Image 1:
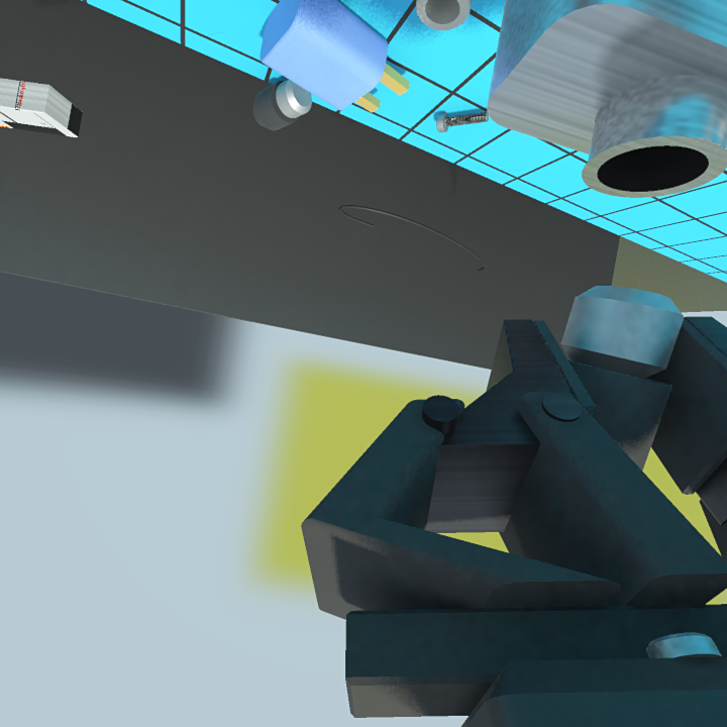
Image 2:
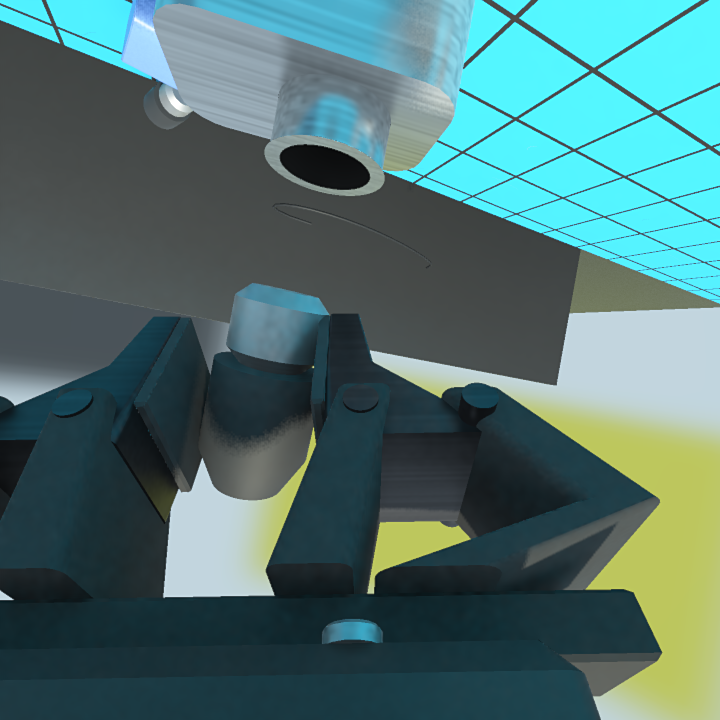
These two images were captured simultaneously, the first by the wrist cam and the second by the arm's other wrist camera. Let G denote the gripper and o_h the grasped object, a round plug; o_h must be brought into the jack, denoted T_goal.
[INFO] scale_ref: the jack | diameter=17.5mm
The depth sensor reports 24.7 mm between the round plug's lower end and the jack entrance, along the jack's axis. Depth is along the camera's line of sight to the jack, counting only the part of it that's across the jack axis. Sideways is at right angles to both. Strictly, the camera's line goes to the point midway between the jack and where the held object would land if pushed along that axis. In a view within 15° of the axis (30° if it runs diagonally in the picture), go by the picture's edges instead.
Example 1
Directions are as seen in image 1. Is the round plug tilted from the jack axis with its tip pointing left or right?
right
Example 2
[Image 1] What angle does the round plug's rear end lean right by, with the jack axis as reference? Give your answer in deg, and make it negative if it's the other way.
-7
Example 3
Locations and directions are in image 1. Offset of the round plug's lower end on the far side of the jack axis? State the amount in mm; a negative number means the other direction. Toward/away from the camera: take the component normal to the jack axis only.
-5
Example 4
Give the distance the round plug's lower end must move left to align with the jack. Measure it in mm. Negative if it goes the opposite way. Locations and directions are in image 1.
+1
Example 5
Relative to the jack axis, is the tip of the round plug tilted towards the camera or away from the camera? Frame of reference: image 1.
towards
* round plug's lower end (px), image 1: (630, 293)
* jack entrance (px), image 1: (649, 170)
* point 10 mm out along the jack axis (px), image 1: (640, 223)
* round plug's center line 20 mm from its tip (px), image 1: (596, 400)
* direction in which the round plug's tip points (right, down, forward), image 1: [0.23, -0.96, -0.15]
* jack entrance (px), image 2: (325, 169)
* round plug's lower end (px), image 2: (286, 290)
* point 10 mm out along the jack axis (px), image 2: (316, 220)
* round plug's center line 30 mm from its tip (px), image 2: (254, 446)
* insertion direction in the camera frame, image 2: [0.18, -0.98, 0.00]
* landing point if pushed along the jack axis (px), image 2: (310, 154)
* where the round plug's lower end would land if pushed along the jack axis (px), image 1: (655, 156)
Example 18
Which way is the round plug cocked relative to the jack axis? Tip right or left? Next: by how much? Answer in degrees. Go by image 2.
right, 2 degrees
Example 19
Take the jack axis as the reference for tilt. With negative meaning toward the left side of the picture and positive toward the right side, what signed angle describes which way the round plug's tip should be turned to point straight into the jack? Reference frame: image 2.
-2°
